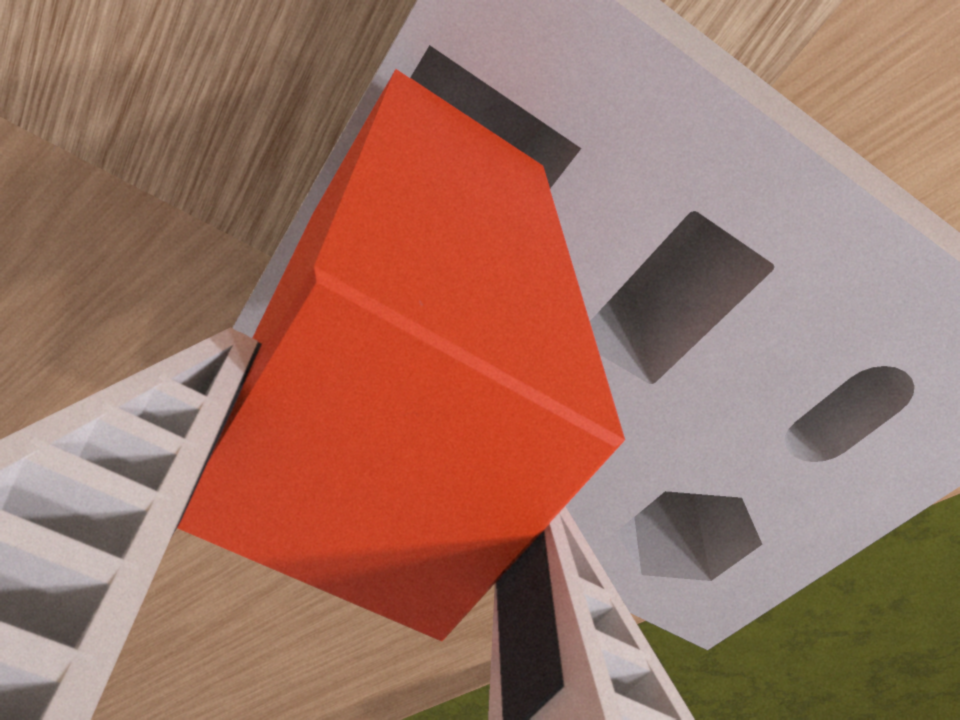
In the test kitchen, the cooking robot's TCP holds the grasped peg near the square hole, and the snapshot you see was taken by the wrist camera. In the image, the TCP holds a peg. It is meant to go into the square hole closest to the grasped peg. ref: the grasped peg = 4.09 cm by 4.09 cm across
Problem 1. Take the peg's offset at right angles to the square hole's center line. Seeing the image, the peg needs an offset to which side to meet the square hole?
The right
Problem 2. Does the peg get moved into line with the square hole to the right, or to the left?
right
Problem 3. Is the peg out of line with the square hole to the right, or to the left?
left
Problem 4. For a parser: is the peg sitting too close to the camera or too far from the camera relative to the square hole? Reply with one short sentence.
It is too far from the camera.
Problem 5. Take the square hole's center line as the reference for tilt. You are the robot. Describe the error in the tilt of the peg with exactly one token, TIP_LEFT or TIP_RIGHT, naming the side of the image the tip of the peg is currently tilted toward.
TIP_LEFT
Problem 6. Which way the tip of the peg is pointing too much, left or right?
It points too much to the left.
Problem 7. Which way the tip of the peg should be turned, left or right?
It should be turned to the right.
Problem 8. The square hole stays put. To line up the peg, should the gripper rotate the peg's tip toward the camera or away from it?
Rotate the tip 8° toward the camera.
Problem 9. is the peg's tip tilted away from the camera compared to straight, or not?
yes
